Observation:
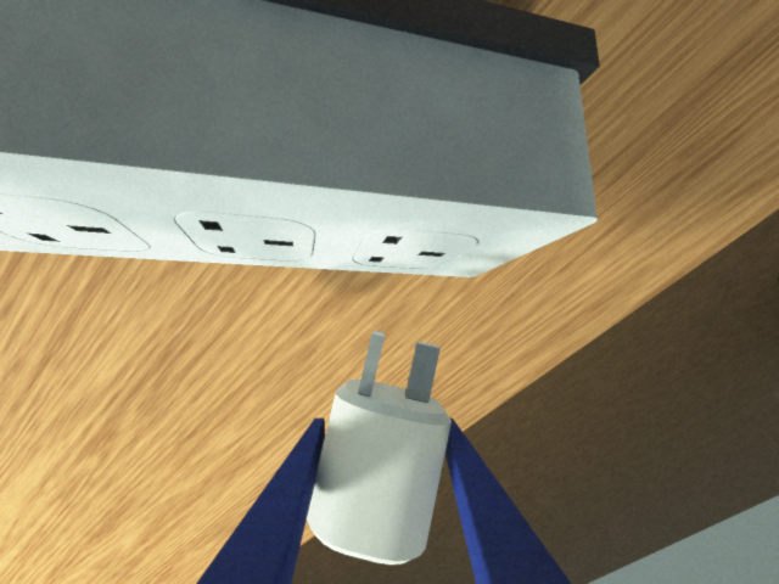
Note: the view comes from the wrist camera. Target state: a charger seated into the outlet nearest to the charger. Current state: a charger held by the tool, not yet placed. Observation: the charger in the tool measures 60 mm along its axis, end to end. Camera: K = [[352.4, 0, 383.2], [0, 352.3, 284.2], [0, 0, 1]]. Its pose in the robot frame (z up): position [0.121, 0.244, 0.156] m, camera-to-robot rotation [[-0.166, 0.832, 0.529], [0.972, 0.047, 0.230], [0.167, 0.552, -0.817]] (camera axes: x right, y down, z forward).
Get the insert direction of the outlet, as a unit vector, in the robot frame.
[-0.71, 0.00, -0.71]
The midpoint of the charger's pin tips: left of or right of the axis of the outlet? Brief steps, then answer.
Tip at [406, 338], outlet at [410, 252]
Gap along the axis ≈ 28.6 mm
Pushed straight in, it lands at [405, 258]
Its miss has a component of 5.2 px left
Scale that way ≈ 2.88 px/mm
Offset = 5.2 / 2.88 = 1.8 mm
=> Left
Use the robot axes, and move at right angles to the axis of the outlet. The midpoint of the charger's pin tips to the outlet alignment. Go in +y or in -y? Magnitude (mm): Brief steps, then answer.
Move right ≈ 1.8 mm, along [-0.21, 0.95, 0.22]
Move away from the camera ≈ -6.7 mm, along [0.67, 0.30, -0.67]
y: 1.8 × 0.95 + -6.7 × 0.3 = -0.3 mm
=> -y, 0.3 mm
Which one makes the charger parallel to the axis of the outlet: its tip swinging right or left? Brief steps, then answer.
Tip at [406, 338]
50 mm back along its center line: [373, 490]
If it were straight, that would be at [408, 500]
The difference has a component of 36.4 px left
At about 3.14 px/mm, that's 36.4 / 3.14 = 11.6 mm
Its tail end leans asin(11.6 / 50) = 13° that way, so its tip points right
=> Left
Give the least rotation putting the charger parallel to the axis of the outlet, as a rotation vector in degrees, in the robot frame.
[-8, -8, 8]
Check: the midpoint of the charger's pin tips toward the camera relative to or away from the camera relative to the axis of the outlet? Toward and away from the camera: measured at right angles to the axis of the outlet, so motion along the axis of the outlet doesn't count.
Away
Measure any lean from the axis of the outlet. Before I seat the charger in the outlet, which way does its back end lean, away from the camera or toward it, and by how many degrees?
Away from the camera, by 4 degrees.
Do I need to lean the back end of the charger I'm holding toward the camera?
Yes.
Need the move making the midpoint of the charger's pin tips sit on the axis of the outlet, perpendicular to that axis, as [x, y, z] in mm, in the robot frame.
[-4.9, -0.3, 4.9]
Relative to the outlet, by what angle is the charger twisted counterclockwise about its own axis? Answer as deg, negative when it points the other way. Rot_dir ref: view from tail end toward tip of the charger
14
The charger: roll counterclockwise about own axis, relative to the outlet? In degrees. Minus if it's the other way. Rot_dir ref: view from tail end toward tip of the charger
14
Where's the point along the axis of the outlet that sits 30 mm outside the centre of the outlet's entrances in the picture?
[412, 342]
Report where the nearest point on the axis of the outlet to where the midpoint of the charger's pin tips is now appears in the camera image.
[412, 337]
